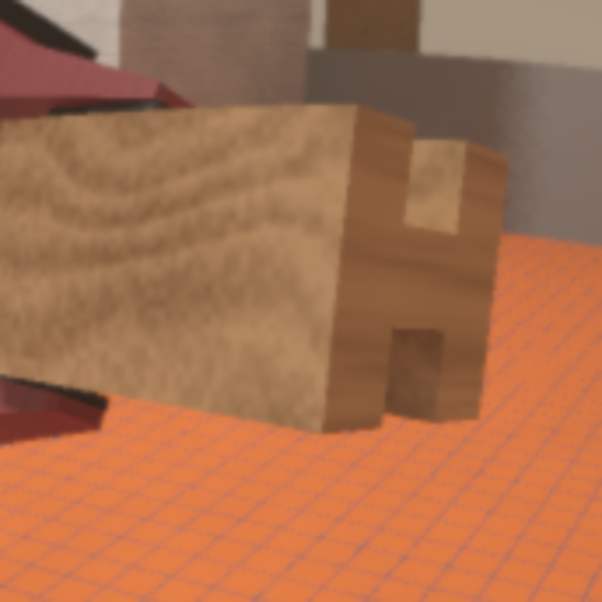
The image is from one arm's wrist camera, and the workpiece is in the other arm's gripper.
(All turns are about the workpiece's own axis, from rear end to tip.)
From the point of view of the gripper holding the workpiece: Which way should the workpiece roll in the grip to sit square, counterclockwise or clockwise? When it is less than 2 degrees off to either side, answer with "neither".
counterclockwise
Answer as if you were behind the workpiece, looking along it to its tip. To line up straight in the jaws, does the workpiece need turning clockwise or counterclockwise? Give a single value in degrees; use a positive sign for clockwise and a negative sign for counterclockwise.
-17.7
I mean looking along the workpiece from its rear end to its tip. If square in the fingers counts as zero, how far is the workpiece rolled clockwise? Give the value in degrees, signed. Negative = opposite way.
17.7
